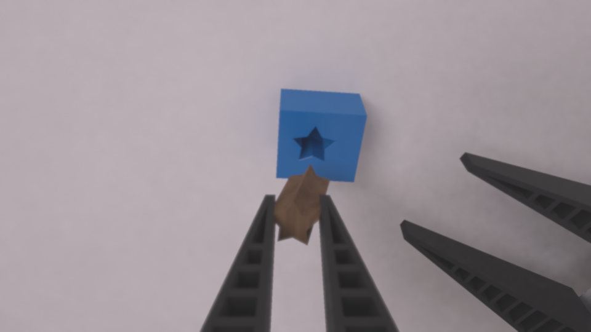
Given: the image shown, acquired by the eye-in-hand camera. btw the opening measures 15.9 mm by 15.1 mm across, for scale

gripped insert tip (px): (309, 183)
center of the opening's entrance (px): (313, 146)
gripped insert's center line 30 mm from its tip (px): (293, 223)
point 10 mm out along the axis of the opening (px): (314, 160)
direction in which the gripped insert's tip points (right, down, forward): [0.19, -0.35, 0.92]
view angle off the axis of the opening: 32 degrees
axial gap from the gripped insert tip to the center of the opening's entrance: 13.1 mm
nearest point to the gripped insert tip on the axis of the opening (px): (315, 165)
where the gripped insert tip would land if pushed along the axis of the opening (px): (308, 163)
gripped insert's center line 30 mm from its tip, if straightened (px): (313, 244)
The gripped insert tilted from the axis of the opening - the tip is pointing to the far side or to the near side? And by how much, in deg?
far side, 15 degrees
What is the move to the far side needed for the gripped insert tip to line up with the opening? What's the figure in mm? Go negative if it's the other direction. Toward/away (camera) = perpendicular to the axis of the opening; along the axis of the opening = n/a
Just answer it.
-7.7
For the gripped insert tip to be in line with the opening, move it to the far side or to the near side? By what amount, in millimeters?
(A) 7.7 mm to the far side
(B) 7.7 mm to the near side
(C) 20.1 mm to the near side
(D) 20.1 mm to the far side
B
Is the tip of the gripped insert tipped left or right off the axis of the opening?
right
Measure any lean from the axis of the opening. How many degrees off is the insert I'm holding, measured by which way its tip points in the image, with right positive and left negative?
10°
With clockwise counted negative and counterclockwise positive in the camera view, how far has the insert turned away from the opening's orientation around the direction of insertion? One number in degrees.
+4°
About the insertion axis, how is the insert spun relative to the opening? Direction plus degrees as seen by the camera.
CCW 4°
